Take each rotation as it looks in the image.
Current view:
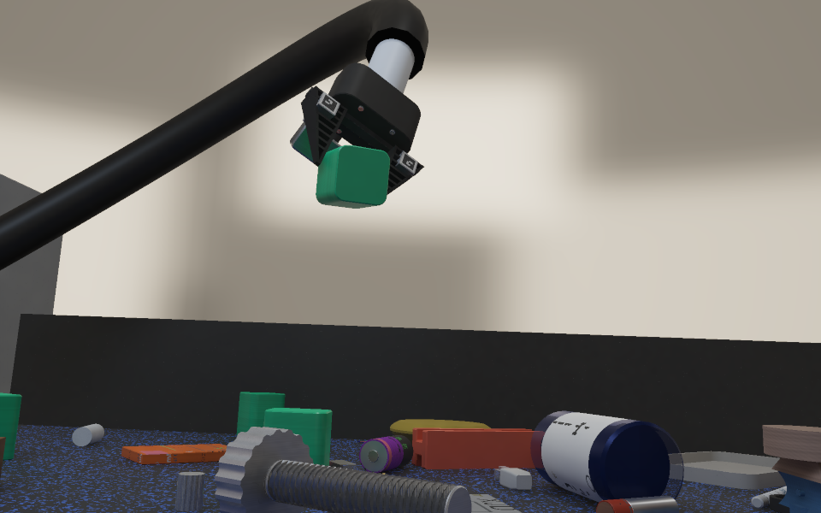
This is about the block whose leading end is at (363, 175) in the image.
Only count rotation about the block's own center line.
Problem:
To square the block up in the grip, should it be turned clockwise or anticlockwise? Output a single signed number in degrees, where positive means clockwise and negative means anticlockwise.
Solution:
26.4

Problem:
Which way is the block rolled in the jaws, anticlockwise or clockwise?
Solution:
anticlockwise
